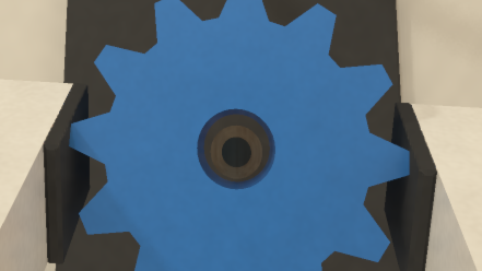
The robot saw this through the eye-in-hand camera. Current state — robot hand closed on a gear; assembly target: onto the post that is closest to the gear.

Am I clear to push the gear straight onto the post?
Yes. It's lined up and straight, so slide it straight on.
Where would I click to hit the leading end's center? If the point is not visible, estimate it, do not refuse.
(236, 147)
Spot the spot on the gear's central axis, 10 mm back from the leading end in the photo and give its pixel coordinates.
(236, 148)
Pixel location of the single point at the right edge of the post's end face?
(251, 152)
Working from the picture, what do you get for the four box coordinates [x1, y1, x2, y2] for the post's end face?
[221, 137, 251, 167]
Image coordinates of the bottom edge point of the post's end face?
(236, 167)
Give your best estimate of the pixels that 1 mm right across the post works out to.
7.8
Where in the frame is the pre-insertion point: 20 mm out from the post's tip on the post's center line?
(235, 155)
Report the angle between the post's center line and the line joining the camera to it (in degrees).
1
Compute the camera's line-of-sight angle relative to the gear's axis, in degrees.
0
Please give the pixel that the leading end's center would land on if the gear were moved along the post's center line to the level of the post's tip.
(236, 147)
